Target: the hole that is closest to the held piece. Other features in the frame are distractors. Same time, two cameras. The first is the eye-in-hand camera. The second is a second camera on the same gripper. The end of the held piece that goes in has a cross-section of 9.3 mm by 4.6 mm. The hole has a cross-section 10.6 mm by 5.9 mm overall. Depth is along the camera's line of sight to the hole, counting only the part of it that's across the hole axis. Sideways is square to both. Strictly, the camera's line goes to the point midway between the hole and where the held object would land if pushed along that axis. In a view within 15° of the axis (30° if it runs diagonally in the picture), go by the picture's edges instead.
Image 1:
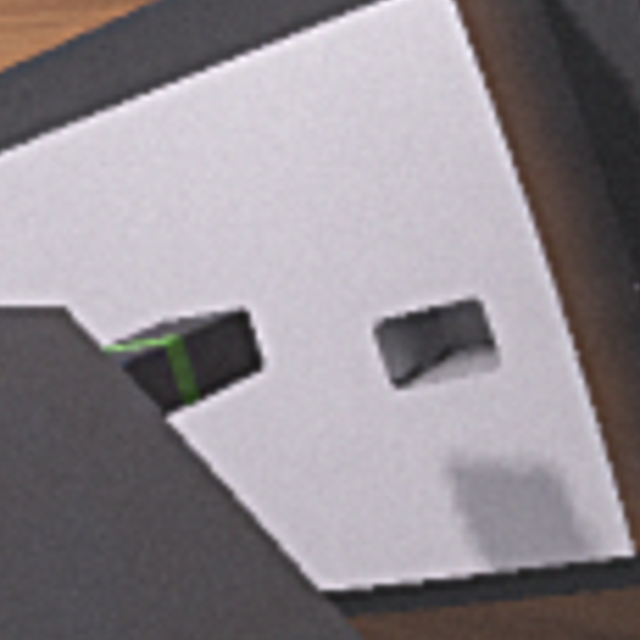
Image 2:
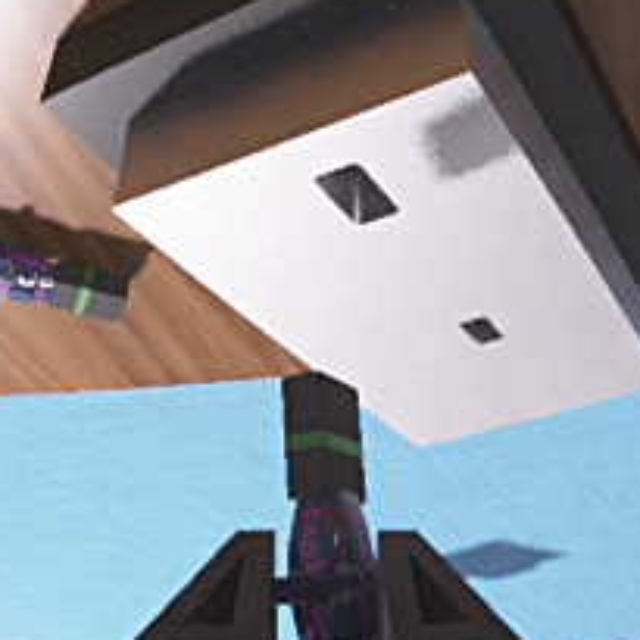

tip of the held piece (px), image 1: [215, 343]
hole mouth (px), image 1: [435, 345]
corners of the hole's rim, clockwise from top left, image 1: [368, 322], [480, 295], [504, 369], [392, 392]
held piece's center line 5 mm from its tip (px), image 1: [164, 367]
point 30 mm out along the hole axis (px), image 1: [214, 490]
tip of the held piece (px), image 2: [320, 383]
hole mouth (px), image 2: [357, 195]
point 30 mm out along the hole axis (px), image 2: [361, 447]
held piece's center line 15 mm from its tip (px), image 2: [329, 520]
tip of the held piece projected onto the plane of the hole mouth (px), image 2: [321, 236]
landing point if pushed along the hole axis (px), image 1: [354, 267]

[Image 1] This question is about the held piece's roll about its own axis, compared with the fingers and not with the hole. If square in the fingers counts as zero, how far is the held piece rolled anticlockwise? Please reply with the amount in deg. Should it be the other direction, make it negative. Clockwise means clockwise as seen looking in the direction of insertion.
+28

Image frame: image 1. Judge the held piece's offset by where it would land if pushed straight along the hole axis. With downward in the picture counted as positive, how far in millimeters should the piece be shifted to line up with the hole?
+8.4 mm

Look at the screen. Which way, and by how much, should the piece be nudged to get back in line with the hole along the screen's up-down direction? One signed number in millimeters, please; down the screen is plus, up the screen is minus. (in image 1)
+8.4 mm

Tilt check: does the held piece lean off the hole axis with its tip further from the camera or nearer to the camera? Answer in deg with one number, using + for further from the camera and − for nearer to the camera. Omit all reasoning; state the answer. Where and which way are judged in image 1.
-9

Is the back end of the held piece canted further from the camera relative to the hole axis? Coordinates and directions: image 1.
yes

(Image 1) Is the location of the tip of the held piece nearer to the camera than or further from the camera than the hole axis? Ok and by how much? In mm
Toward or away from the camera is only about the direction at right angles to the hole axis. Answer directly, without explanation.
2.9 mm further

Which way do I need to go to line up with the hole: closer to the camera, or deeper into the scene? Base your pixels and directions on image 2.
Closer to the camera.

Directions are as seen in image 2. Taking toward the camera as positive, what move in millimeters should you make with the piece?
7.9 mm
